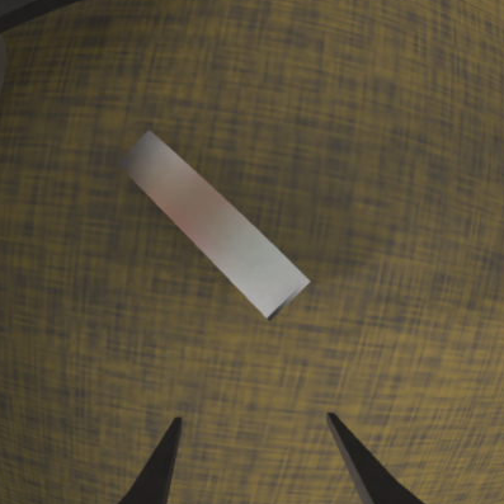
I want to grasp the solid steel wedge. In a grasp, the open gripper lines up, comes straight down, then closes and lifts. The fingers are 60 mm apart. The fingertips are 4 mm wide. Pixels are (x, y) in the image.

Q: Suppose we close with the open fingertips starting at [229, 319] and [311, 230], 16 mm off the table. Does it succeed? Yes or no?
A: Yes
